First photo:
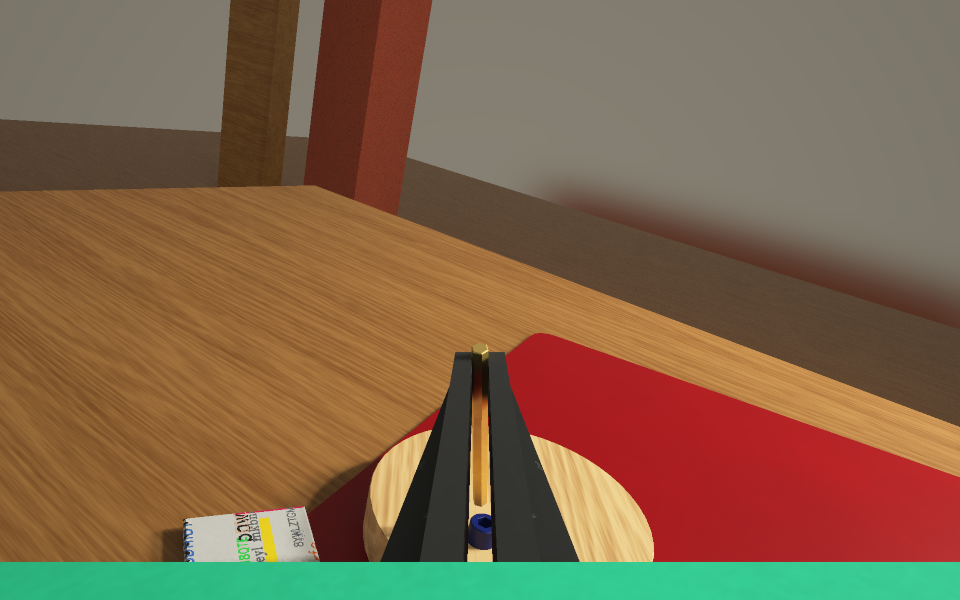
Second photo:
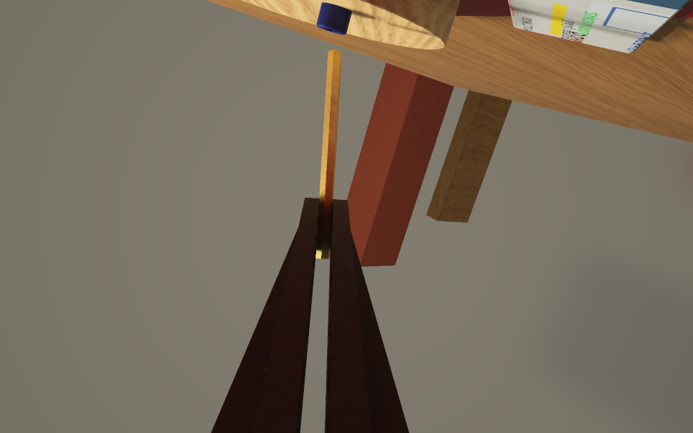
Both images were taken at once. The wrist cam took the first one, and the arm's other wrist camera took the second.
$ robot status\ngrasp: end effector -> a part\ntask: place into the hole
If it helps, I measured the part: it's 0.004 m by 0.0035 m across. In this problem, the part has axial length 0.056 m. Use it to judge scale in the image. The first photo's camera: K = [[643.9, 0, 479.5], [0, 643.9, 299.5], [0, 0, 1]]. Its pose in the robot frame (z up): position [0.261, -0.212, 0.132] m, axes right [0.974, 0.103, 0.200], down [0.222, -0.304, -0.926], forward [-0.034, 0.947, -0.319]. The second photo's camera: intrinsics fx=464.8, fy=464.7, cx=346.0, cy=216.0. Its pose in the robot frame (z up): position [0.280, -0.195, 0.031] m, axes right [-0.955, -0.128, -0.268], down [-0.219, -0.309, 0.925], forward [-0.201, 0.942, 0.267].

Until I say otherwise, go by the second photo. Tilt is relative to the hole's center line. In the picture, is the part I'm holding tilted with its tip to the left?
Yes
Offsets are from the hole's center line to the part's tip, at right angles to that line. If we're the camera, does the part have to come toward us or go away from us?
toward us
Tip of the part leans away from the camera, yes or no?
Yes
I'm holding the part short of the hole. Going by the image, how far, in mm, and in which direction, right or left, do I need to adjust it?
2 mm, left
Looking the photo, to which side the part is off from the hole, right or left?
Right
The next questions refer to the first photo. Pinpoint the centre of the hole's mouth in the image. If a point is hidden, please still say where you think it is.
[485, 522]
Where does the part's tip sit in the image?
[479, 501]
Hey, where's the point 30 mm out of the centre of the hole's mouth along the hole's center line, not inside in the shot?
[508, 427]
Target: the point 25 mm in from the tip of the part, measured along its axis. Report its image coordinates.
[479, 441]
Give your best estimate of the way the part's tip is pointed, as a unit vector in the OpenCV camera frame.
[0.00, 0.79, 0.61]
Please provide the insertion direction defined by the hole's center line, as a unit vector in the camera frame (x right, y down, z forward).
[-0.20, 0.93, 0.32]
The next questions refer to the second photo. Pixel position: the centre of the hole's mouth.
[331, 30]
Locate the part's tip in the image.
[335, 51]
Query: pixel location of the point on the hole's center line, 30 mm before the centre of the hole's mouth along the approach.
[303, 140]
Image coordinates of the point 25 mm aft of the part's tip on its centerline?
[329, 142]
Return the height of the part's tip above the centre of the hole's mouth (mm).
5
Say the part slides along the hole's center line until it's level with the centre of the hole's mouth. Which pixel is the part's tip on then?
[339, 34]
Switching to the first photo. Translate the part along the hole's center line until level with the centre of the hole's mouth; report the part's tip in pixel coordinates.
[476, 515]
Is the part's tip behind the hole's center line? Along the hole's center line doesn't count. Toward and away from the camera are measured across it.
Yes
